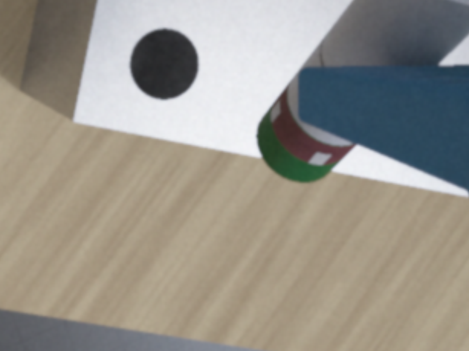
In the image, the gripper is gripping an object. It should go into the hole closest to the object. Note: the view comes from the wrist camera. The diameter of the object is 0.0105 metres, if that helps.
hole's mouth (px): (164, 64)
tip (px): (295, 144)
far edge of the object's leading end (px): (334, 152)
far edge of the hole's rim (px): (198, 73)
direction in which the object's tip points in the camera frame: [-0.13, 0.51, 0.85]
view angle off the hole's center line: 17°
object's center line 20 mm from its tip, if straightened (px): (372, 170)
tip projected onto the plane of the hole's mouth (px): (181, 105)
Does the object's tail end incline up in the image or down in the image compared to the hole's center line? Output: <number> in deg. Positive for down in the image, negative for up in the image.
-29
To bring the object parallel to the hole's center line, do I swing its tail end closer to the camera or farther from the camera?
farther
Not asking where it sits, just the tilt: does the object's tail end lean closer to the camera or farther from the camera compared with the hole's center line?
closer
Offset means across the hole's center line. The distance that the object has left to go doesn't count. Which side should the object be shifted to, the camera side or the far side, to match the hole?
The camera side, 4.6 mm.
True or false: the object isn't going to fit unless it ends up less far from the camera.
True
